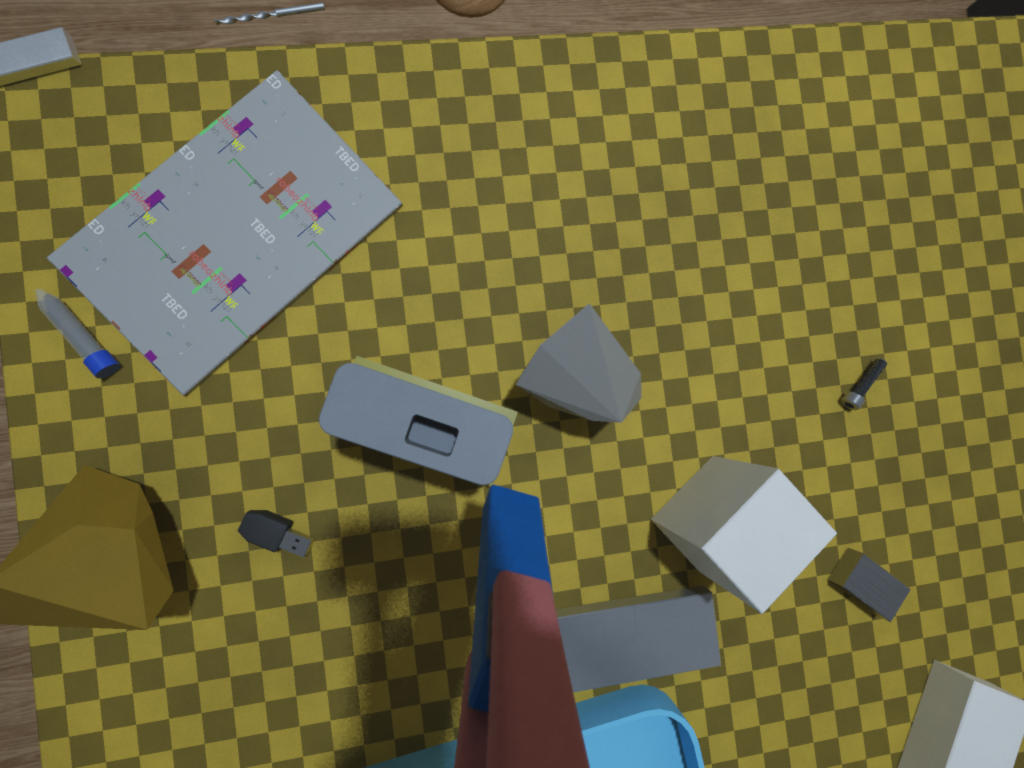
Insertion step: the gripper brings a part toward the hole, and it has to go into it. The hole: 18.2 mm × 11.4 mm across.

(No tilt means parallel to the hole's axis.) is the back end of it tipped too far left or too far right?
left

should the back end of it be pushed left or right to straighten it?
right

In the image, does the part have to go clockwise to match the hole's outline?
Yes.

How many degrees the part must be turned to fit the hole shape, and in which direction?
2.5° clockwise

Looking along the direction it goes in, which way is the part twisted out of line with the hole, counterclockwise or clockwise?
It's twisted 2.5° counterclockwise out of line.

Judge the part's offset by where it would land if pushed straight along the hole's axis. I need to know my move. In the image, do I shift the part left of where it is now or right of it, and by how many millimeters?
Left of it, 27.6 mm

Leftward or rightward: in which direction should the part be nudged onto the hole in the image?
Leftward

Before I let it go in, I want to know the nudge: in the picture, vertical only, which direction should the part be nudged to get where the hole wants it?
Up

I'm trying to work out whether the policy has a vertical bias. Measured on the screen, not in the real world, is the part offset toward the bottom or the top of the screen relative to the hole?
Bottom

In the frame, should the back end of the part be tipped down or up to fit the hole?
up
